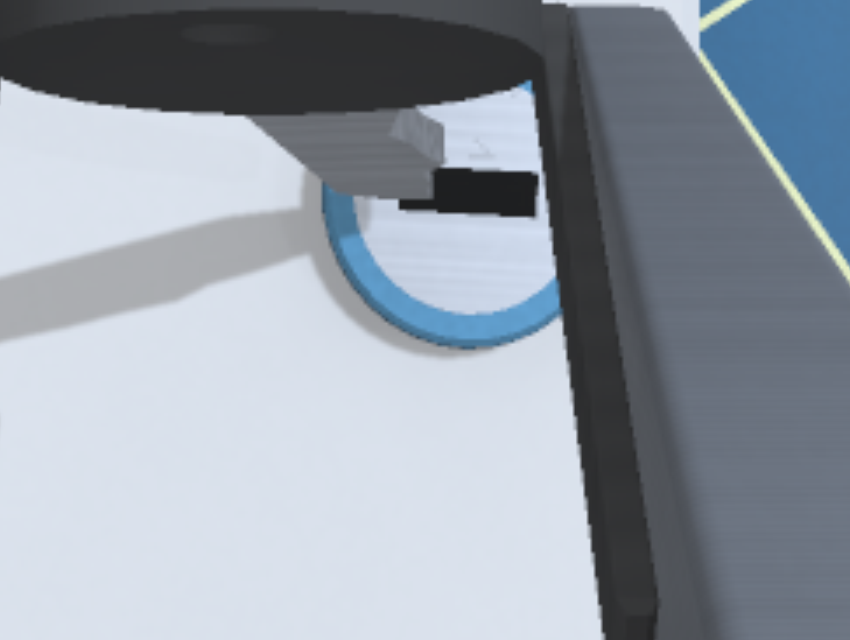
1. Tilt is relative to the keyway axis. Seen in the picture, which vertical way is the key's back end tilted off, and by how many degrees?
Up, 2.9°
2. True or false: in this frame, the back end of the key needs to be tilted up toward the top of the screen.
False
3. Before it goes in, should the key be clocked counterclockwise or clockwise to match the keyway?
clockwise
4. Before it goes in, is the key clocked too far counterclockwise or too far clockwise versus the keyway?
counterclockwise
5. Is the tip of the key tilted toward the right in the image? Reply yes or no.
yes
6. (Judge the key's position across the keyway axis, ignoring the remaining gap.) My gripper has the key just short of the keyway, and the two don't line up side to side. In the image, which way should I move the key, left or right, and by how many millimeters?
Right, 4 mm
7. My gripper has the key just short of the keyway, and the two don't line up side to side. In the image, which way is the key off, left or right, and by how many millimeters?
Left, 4 mm
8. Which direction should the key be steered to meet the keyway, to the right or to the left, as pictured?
It should be steered to the right.
